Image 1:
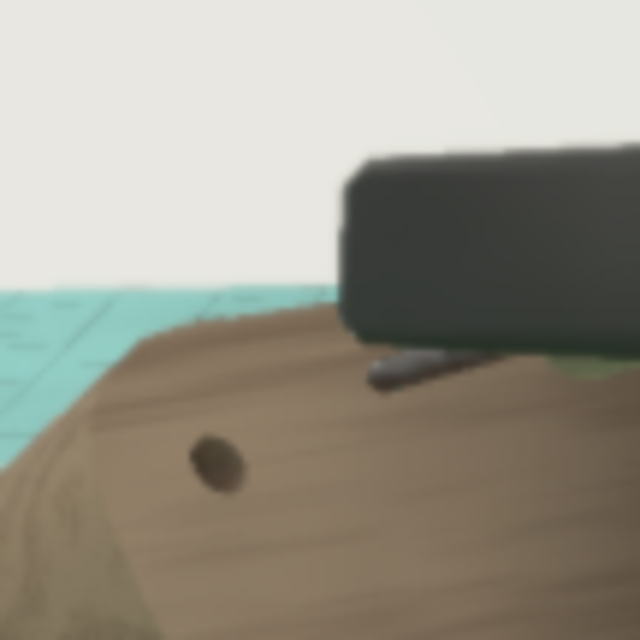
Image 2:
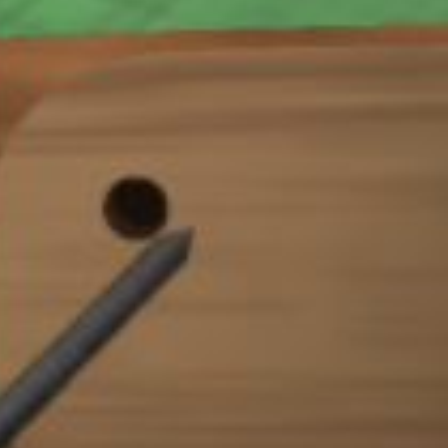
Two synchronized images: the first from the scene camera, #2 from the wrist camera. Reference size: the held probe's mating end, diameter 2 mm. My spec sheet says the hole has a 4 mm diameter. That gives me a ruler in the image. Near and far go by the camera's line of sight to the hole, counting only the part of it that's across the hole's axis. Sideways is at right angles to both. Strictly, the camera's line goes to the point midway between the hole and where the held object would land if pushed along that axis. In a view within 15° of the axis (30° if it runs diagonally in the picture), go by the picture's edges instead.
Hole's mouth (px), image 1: (218, 464)
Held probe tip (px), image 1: (367, 381)
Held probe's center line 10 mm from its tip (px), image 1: (426, 363)
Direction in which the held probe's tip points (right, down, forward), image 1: [-0.16, 0.03, 0.99]
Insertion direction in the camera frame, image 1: [-0.41, 0.43, 0.81]
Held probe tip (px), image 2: (191, 229)
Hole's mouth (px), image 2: (136, 208)
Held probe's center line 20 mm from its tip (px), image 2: (47, 375)
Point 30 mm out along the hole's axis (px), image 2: (122, 231)
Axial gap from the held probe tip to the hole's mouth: 11.0 mm
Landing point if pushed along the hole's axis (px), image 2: (191, 221)
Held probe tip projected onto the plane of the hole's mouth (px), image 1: (265, 470)
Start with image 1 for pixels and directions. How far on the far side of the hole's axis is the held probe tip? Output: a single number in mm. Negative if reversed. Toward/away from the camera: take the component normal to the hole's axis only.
2.6
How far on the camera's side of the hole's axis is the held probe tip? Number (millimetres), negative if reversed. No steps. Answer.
-2.6
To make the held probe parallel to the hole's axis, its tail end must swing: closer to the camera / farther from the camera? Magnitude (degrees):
Farther, 28 degrees
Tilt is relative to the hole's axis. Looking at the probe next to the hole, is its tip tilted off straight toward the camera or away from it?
Its tip is tilted off away from the camera.
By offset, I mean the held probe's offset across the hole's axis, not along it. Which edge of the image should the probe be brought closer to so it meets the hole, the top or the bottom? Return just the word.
top
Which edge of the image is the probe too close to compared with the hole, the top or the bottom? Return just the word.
bottom
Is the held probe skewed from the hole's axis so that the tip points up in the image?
Yes
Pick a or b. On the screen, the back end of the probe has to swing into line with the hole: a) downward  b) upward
b
